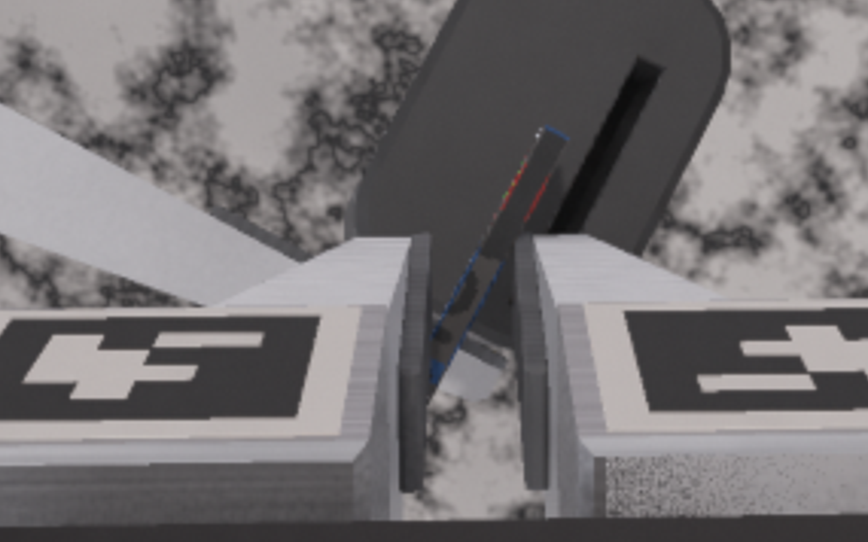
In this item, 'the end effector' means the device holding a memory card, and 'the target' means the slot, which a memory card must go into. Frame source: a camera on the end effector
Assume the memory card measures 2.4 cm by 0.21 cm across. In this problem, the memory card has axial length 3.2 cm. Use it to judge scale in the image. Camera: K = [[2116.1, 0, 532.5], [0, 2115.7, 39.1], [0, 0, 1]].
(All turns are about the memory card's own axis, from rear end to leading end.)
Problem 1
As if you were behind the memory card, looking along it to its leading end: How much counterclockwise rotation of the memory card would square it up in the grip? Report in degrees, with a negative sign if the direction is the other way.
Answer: +29
